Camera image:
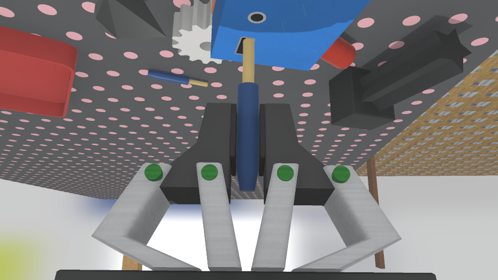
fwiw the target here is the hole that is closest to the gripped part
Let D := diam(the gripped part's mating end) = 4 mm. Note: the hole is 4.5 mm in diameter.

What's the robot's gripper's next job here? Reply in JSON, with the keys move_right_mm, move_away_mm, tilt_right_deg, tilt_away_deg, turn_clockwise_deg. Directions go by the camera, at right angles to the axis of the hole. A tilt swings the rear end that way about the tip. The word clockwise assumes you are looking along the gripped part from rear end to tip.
{"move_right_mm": 2.8, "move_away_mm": -0.5, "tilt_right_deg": 0, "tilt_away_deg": 0, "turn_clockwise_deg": 0}

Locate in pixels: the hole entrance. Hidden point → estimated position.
(256, 17)

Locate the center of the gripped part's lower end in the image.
(248, 39)

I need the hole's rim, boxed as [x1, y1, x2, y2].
[250, 13, 263, 21]

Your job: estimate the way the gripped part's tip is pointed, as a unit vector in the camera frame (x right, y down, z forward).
[0.01, -0.96, 0.27]

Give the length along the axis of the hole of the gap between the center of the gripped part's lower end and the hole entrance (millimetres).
8.8

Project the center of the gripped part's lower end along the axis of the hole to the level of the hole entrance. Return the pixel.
(249, 18)
